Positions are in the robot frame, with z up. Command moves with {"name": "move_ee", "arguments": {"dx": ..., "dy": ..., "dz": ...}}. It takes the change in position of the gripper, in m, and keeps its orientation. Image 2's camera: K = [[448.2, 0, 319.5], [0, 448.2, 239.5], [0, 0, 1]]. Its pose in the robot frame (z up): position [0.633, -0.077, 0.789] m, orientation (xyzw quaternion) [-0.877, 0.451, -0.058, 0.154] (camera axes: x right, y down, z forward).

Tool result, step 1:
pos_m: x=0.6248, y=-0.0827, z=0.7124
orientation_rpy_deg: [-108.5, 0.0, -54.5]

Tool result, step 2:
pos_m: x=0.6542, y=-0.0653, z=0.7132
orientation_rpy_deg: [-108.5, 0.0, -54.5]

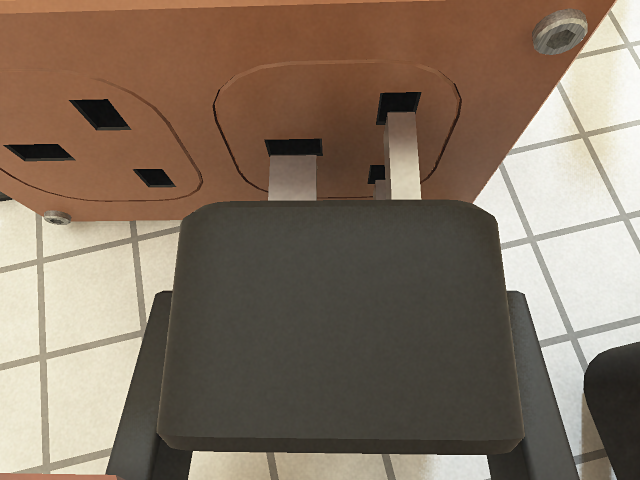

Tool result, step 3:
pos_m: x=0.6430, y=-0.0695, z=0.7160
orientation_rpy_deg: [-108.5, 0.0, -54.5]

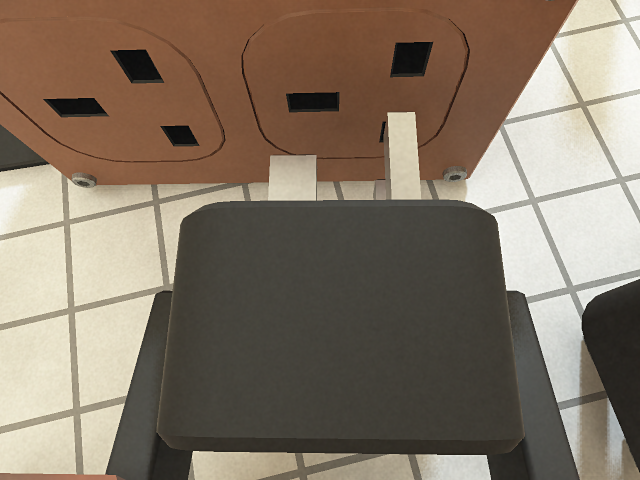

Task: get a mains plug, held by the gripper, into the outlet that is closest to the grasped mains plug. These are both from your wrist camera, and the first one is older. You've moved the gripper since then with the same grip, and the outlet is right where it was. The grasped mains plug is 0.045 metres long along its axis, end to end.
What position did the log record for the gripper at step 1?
x=0.6248, y=-0.0827, z=0.7124
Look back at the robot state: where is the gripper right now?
x=0.6430, y=-0.0695, z=0.7160
